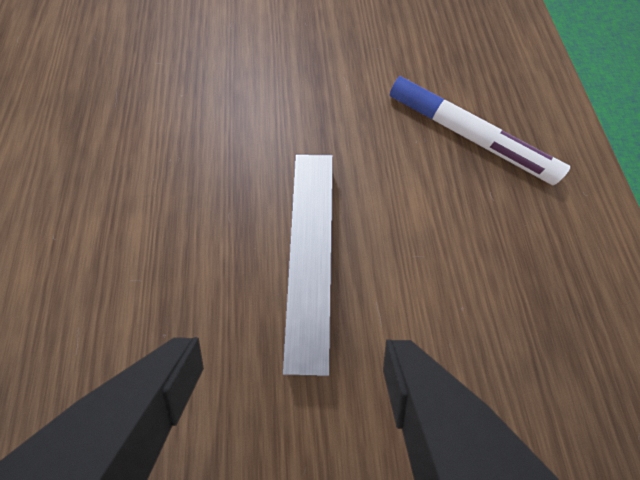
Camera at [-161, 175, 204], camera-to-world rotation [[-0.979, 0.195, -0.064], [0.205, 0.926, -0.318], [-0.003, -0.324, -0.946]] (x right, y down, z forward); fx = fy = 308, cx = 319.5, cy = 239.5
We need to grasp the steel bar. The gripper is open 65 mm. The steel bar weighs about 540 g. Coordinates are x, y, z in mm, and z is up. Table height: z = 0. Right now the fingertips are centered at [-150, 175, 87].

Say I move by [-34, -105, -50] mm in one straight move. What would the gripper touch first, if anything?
Nothing

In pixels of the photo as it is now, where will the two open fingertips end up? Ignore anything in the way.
[272, 164] and [376, 165]

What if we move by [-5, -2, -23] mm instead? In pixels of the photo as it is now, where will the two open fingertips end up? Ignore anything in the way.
[232, 344] and [383, 346]

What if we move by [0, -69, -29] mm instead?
[211, 213] and [337, 214]
